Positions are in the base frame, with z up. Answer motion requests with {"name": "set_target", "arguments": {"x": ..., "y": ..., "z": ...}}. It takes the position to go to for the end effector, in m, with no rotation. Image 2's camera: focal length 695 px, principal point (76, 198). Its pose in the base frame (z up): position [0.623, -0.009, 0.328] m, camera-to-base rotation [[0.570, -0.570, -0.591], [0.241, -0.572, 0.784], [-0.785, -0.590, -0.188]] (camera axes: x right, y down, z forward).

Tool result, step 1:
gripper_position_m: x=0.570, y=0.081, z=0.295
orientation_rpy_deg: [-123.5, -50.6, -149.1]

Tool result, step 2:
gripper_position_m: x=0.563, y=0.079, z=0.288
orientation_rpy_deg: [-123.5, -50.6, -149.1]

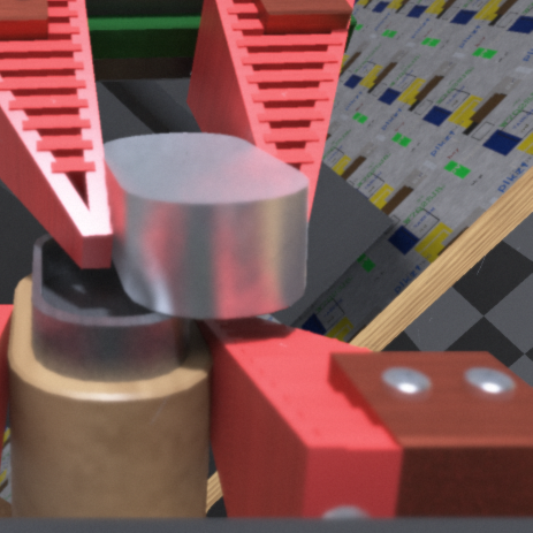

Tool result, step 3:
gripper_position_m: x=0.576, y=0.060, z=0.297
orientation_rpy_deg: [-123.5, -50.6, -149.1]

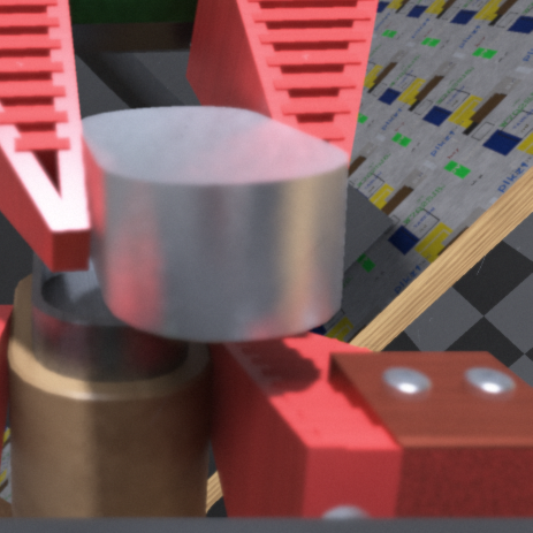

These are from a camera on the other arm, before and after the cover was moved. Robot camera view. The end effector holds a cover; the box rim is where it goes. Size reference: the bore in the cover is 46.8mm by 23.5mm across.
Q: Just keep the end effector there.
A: {"name": "set_target", "arguments": {"x": 0.576, "y": 0.060, "z": 0.297}}
